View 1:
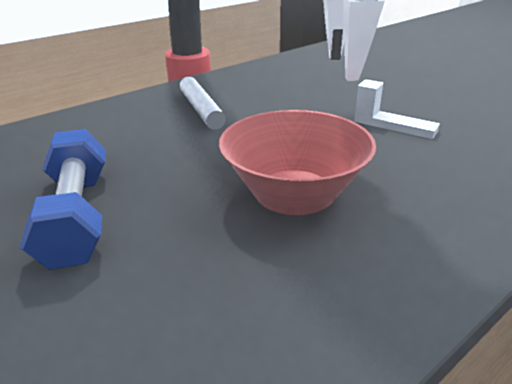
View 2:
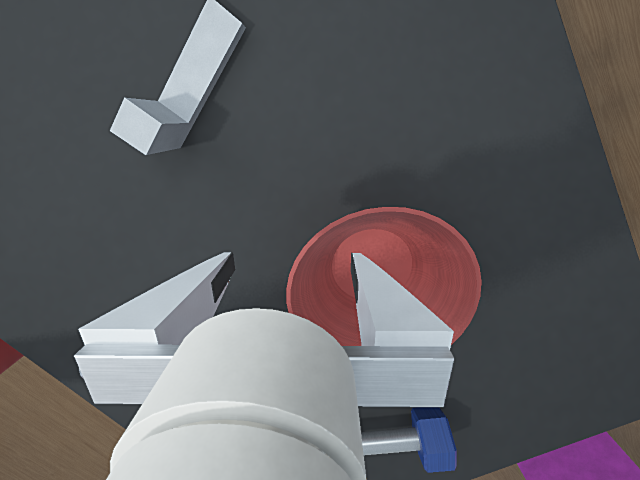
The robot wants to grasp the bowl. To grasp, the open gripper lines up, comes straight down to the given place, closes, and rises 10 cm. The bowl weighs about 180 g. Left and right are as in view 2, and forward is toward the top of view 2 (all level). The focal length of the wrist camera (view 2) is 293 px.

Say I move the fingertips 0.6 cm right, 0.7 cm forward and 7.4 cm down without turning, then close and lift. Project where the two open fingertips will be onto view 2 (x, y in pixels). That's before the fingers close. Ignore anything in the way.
[265, 213] and [350, 213]

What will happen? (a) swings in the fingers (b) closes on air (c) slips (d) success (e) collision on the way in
e

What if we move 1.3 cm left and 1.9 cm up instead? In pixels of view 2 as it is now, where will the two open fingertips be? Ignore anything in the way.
[201, 276] and [330, 277]

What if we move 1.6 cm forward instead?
[231, 236] and [351, 236]

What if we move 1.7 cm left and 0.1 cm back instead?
[205, 261] and [321, 262]

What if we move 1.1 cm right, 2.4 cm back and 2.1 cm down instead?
[262, 278] and [363, 278]

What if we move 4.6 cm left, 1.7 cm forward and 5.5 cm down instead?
[191, 208] and [283, 208]

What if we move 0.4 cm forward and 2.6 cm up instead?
[218, 277] and [355, 277]

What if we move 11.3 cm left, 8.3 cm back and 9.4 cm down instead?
[158, 291] and [227, 291]

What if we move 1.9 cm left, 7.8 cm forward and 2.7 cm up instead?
[149, 121] and [318, 120]
